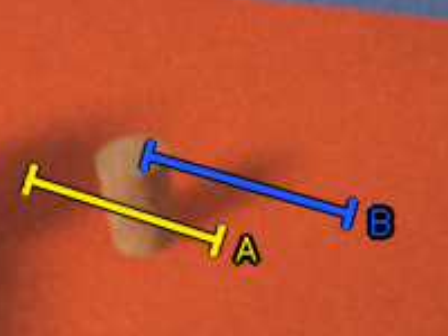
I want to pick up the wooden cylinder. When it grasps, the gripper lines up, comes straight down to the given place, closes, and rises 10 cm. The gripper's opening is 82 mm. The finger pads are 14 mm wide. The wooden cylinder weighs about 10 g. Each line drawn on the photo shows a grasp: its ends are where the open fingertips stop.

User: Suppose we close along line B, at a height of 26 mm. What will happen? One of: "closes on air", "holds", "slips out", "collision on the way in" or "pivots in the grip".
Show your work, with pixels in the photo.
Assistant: Open fingertips: (147, 155) and (349, 213)
Way in: a finger hits the wooden cylinder at (131, 144).
Answer: collision on the way in
